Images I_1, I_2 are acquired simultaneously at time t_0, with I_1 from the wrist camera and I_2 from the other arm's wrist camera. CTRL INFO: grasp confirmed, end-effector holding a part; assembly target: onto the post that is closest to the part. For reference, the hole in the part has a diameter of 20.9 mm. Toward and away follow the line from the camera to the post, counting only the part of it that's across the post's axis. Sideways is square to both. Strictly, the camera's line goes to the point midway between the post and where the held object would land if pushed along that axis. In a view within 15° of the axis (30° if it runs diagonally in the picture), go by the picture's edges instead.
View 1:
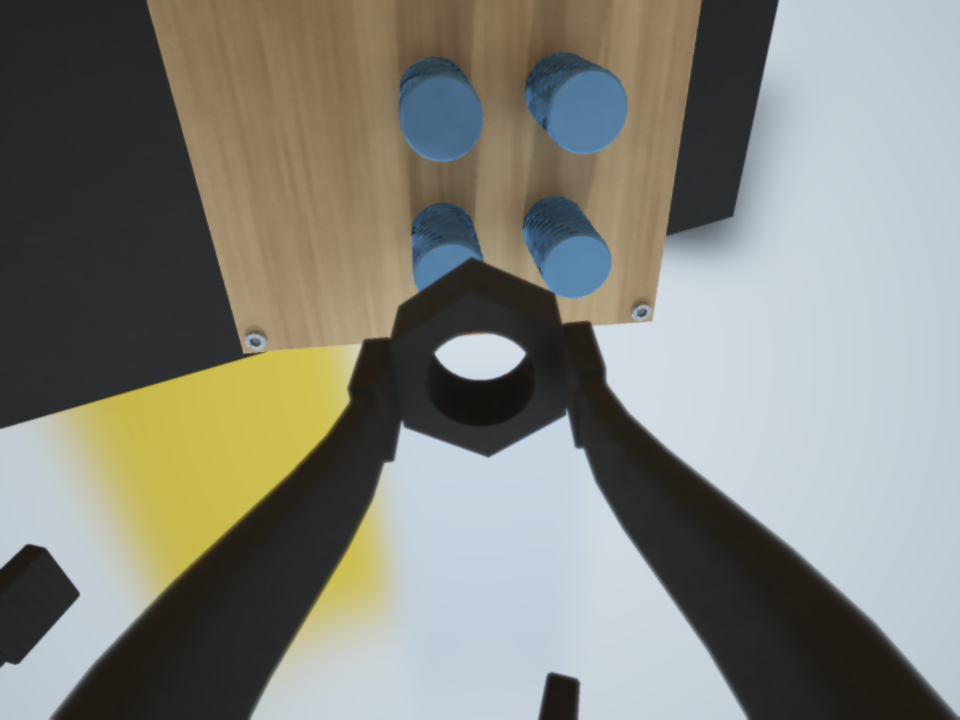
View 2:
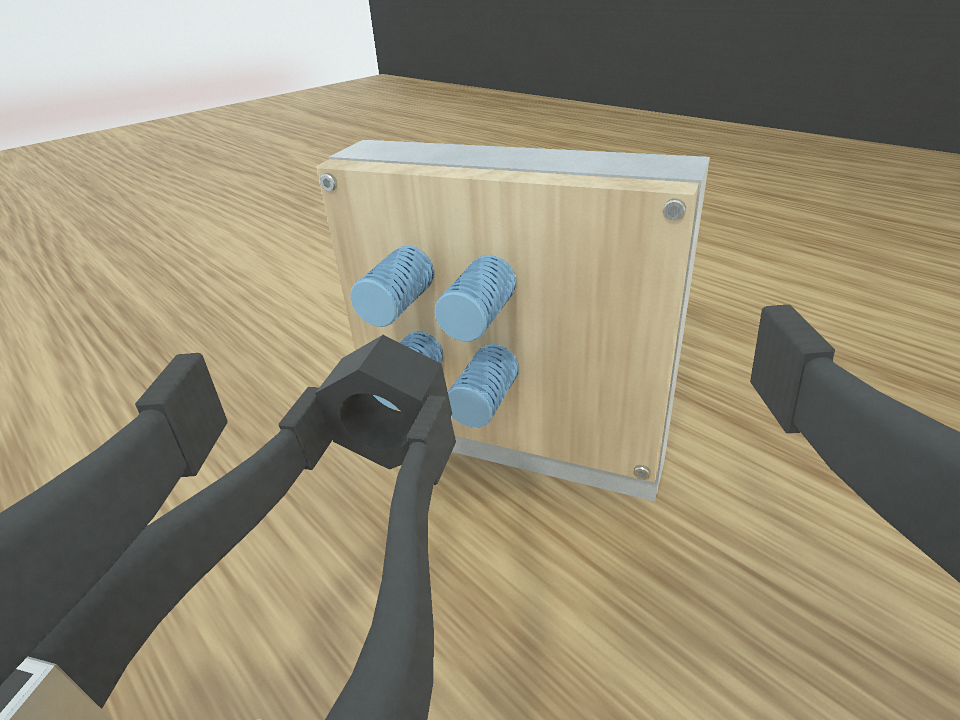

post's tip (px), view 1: [450, 276]
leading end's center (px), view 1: [480, 338]
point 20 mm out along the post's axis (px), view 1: [456, 312]
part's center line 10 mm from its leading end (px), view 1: [480, 362]
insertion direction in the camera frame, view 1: [-0.11, -0.54, 0.83]
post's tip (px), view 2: [459, 318]
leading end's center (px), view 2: [397, 385]
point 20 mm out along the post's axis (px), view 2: [433, 348]
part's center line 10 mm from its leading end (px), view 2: [384, 406]
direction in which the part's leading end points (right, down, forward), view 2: [0.27, -0.58, 0.77]
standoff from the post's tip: 38 mm
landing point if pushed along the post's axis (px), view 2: [450, 323]
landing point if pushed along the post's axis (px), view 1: [463, 265]
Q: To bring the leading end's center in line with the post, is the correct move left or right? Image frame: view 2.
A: right
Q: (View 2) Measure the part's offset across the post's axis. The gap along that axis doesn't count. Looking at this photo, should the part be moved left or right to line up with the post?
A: It should be moved right.
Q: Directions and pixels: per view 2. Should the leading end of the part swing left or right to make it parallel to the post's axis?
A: right
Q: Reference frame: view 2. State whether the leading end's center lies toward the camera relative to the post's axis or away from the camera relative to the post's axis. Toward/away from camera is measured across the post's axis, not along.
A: away
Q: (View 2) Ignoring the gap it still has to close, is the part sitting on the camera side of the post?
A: No
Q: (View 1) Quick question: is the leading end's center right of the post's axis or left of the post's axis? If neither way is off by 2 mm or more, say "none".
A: right
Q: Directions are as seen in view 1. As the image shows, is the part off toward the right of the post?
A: Yes
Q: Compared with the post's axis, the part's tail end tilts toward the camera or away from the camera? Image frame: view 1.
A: toward
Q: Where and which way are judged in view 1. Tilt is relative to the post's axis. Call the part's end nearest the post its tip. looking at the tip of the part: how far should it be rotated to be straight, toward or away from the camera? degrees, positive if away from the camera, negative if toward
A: -3°
